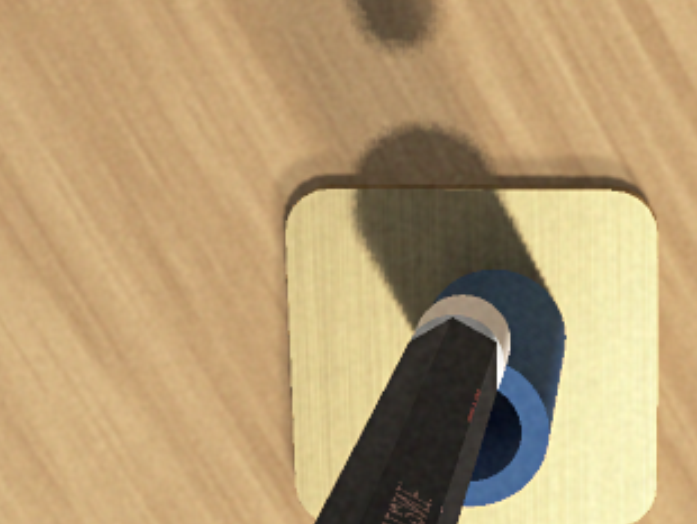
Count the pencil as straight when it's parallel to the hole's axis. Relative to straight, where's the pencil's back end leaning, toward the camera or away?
It's leaning toward the camera.
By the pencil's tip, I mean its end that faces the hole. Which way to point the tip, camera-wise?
Toward the camera.
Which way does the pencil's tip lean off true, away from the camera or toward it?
Away
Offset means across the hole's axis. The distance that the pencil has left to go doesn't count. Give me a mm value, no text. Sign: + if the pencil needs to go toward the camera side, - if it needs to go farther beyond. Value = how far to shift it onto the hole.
-15
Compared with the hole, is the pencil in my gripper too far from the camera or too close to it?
It's too close to the camera.
